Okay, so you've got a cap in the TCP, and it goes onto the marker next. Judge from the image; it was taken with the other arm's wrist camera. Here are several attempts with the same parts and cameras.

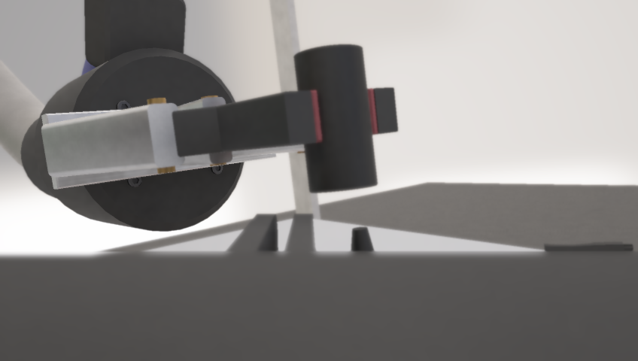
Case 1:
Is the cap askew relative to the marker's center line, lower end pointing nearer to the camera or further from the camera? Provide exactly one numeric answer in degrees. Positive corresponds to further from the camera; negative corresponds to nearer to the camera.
-2.8
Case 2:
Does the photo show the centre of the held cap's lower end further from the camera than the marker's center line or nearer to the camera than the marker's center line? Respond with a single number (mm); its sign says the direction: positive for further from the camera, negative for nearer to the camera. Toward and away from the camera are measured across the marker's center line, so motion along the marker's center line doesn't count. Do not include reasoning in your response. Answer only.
3

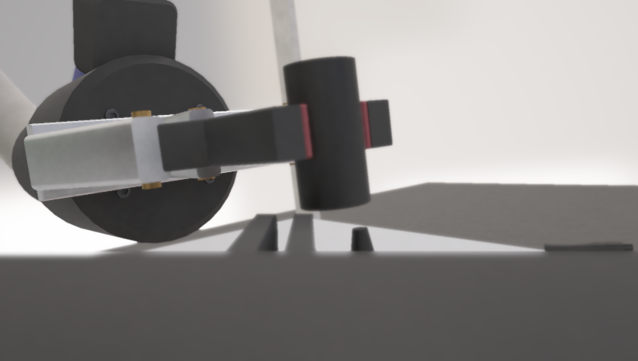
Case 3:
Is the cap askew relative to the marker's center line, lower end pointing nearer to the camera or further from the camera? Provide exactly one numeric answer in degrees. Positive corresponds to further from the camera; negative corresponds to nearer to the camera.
0.0
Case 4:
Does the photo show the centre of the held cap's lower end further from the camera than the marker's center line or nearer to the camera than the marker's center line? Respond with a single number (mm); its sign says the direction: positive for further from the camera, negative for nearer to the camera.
-2

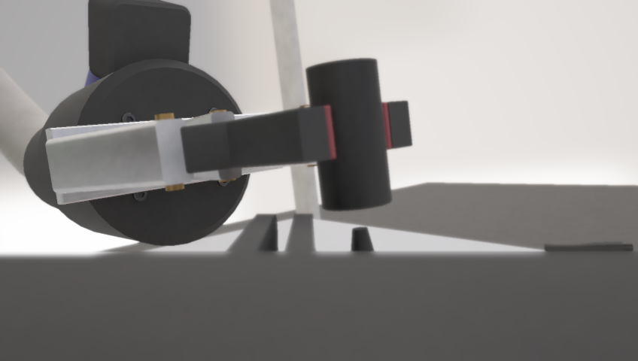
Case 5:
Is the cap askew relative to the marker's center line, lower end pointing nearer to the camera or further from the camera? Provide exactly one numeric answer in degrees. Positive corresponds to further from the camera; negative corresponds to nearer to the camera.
0.0
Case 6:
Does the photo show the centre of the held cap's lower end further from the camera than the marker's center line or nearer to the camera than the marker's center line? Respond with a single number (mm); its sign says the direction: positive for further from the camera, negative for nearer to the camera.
0

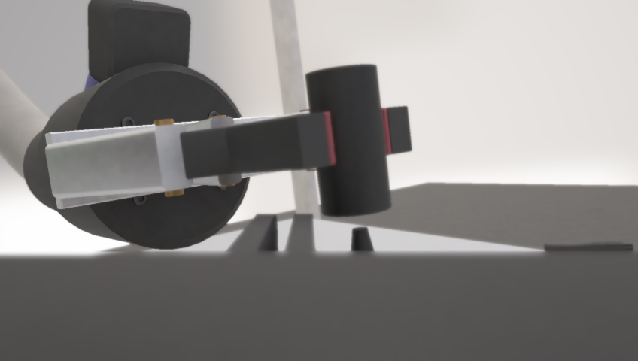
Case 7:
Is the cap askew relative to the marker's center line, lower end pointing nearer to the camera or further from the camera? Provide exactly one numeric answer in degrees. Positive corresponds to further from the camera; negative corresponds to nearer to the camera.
0.1
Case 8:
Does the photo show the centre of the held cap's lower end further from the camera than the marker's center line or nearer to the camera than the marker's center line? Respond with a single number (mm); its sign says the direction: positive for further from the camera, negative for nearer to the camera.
0

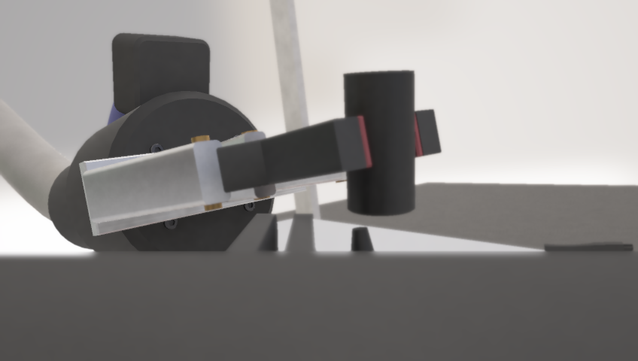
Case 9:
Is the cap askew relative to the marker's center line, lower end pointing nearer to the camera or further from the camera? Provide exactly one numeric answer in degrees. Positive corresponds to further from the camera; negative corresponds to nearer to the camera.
4.3
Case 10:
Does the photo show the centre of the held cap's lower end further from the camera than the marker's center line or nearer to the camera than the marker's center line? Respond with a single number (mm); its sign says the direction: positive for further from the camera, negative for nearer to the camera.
5

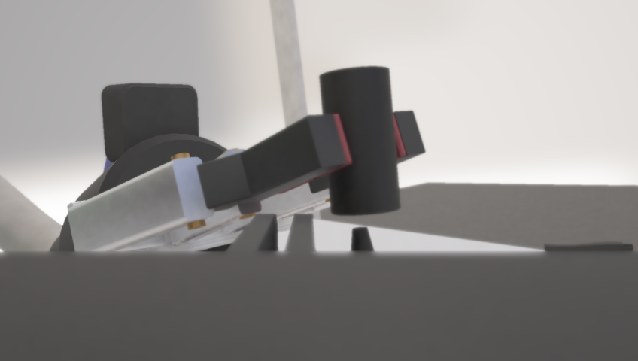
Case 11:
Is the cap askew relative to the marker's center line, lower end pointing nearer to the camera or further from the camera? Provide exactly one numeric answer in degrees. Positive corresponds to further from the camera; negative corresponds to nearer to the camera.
-2.7
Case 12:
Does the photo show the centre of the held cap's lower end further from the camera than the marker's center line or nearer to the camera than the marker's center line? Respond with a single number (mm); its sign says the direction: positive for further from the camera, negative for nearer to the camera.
1
